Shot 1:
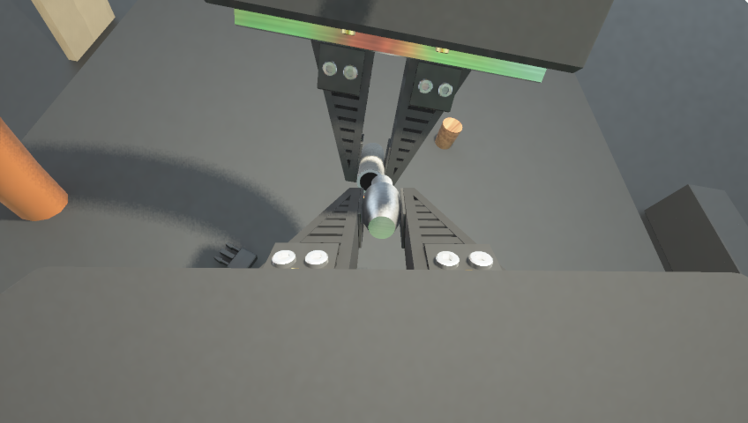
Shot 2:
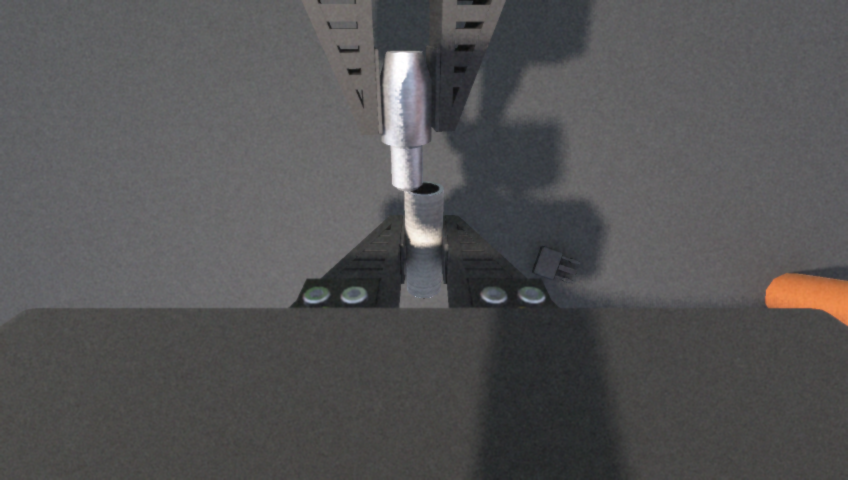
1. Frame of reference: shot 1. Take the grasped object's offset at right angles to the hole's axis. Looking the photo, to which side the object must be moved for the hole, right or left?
Left
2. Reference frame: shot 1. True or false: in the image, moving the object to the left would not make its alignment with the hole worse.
True
